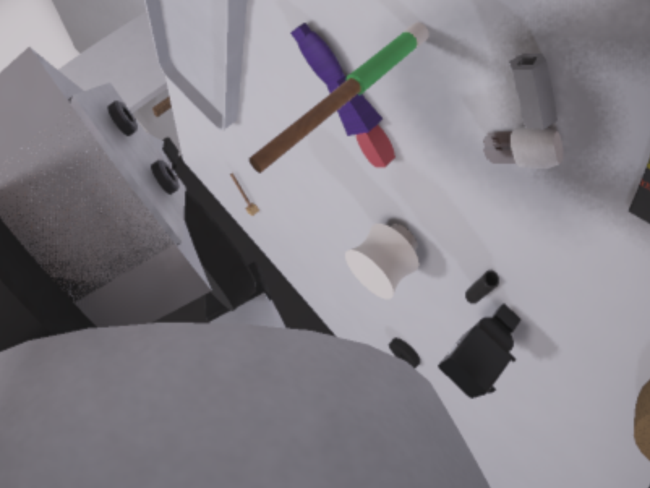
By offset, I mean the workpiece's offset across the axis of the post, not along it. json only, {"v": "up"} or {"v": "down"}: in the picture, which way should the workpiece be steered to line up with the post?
{"v": "up"}
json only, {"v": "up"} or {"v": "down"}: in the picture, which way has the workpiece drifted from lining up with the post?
{"v": "down"}
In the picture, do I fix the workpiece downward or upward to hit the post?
Fix it upward in the picture.
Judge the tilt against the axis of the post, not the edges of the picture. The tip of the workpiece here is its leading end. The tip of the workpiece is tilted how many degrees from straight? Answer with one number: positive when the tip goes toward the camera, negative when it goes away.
-2°
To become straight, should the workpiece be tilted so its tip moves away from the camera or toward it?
It should be tilted so its tip moves toward the camera.
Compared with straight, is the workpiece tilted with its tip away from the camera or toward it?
It's tilted with its tip away from the camera.
